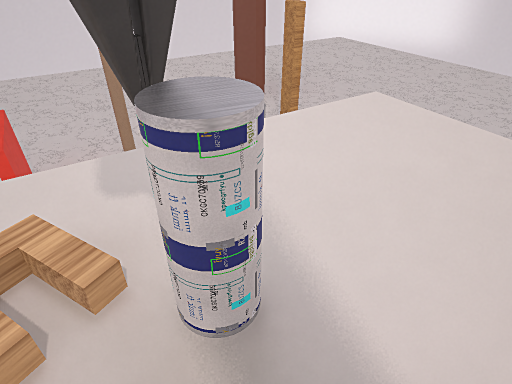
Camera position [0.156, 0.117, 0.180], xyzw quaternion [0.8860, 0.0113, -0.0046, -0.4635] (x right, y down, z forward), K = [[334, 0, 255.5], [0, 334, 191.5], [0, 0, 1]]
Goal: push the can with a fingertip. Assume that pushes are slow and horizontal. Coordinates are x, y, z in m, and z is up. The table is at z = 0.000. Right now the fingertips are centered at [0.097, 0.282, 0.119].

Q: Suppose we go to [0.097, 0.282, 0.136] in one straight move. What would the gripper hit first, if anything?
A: Nothing
